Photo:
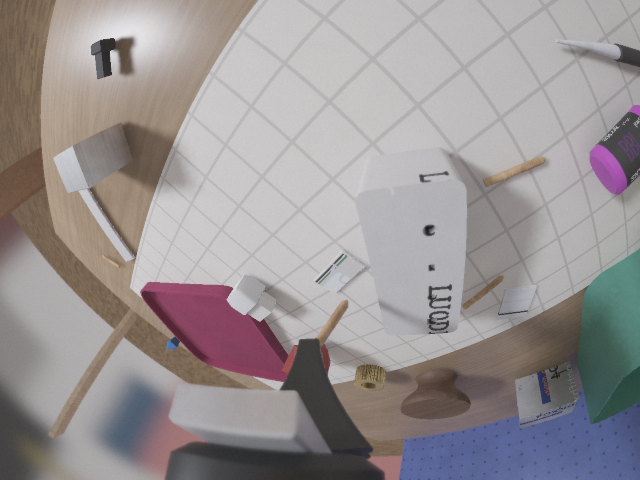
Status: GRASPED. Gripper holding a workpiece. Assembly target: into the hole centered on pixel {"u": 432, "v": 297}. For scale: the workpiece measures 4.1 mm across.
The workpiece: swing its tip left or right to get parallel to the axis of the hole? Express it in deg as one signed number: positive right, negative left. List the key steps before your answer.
Tip at (347, 300)
20 mm back along its center line: (324, 334)
If it were straight, that would be at (338, 338)
The difference has a component of 14.9 px left
At about 2.45 px/mm, that's 14.9 / 2.45 = 6.1 mm
Its tail end leans asin(6.1 / 20) = 18° that way, so its tip points right
So: -18
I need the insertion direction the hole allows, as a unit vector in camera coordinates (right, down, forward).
[0.24, -0.59, 0.77]
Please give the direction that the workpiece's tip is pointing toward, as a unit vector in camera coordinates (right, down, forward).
[0.52, -0.56, 0.64]
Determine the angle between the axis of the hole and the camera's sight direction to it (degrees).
49
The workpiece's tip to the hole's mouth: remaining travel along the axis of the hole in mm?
6.3 mm
